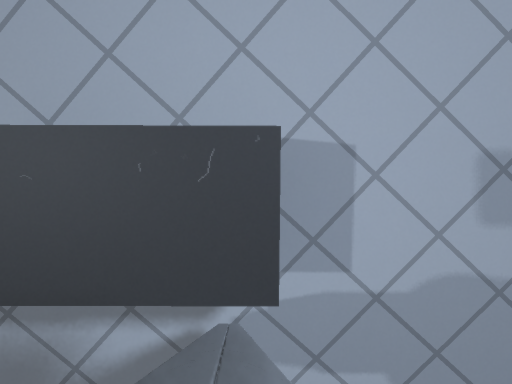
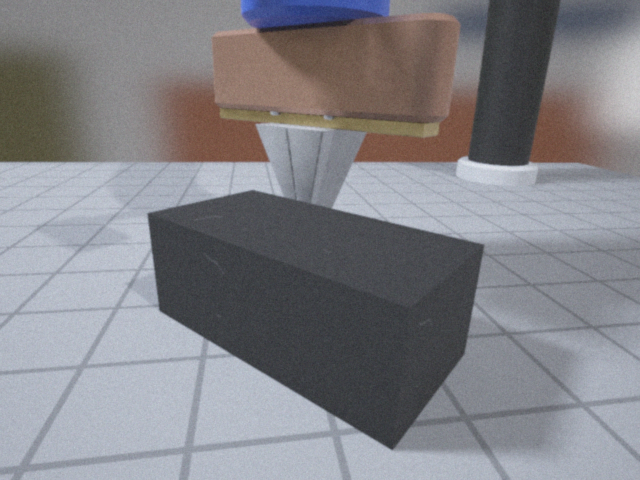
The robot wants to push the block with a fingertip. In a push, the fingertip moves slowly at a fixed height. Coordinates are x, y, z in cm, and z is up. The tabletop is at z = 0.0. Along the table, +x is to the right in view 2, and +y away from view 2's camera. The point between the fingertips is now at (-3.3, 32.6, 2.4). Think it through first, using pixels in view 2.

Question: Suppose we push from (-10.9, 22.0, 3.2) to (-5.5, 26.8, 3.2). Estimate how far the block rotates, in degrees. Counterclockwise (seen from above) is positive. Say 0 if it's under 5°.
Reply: Center of mass: (302, 281)
Path: (47, 305) to (253, 250)
Looking along the push, its line passes 2.1 cm left of the center of mass.
Pushing on the left turns it clockwise.
Answer: -22
